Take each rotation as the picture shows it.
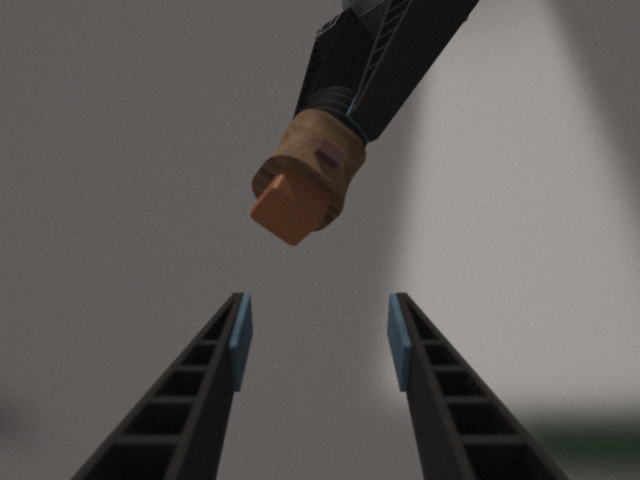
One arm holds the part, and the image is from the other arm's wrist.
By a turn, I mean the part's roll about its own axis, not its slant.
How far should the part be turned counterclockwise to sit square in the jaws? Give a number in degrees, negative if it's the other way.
-17.4
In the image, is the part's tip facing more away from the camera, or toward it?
Toward
